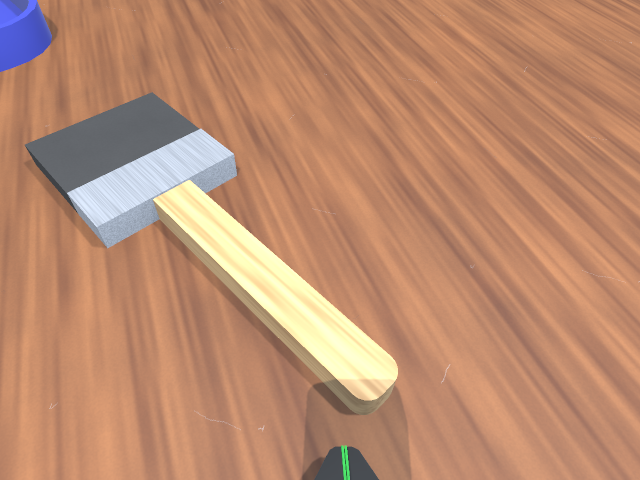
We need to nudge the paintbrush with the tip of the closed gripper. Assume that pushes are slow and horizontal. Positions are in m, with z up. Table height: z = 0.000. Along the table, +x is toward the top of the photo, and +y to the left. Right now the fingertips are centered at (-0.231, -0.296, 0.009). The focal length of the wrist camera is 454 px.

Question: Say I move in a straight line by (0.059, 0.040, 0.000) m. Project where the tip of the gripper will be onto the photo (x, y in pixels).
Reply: (230, 280)

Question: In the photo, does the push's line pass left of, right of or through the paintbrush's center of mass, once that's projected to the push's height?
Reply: Through it

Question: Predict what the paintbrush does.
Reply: It slides along with almost no turn.
